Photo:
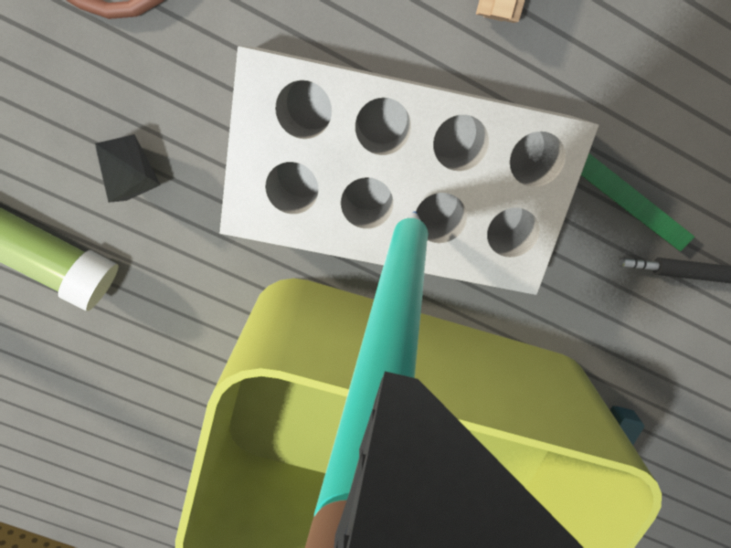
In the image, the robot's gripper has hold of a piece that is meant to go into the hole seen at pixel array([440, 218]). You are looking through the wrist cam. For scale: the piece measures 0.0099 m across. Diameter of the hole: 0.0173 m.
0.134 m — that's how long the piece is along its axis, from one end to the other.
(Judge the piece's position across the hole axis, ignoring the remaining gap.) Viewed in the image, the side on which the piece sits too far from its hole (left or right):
Left

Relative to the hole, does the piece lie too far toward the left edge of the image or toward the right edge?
It lies too far toward the left edge.

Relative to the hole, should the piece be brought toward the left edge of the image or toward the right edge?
It should be brought toward the right edge.

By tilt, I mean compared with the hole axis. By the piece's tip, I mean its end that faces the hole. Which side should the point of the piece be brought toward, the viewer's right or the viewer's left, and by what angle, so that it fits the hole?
The viewer's left, 7°

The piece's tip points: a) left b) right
b

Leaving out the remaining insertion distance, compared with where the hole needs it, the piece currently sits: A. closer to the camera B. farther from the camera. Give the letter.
A

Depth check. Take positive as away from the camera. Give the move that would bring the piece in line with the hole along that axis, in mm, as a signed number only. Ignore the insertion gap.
+5.6

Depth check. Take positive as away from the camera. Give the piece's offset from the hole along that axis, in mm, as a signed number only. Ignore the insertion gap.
-5.6
